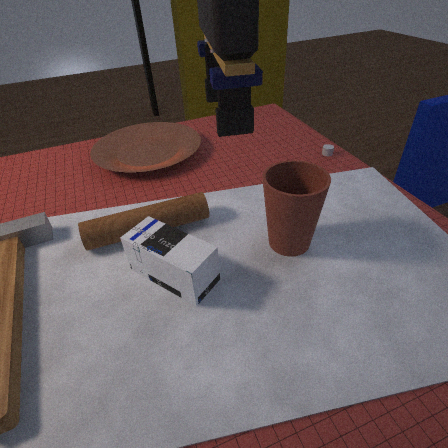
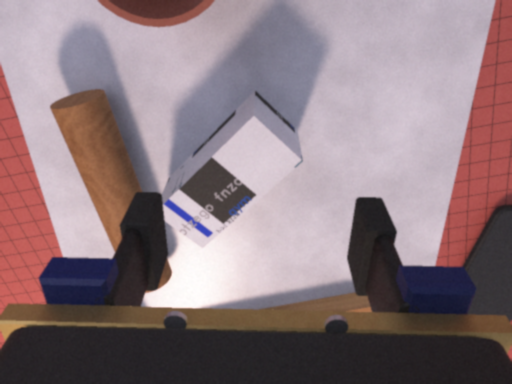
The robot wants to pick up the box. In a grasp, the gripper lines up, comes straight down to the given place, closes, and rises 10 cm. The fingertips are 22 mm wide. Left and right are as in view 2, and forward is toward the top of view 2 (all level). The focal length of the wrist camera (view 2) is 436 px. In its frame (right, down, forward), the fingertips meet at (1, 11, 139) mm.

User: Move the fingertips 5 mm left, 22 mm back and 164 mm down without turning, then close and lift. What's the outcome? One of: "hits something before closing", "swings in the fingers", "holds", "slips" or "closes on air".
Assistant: slips

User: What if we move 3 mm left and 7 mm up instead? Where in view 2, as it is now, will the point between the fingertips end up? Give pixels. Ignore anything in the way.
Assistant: (248, 240)

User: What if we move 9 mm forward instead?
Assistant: (258, 203)

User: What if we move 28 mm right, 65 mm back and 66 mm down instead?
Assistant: (312, 256)

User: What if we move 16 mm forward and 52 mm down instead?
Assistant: (259, 119)
